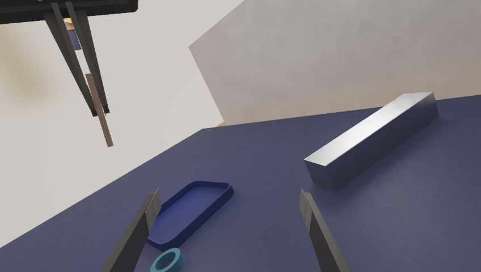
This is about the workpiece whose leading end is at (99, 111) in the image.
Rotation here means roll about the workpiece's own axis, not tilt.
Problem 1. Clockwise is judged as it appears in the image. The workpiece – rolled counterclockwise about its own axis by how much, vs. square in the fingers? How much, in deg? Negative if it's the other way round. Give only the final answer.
-3
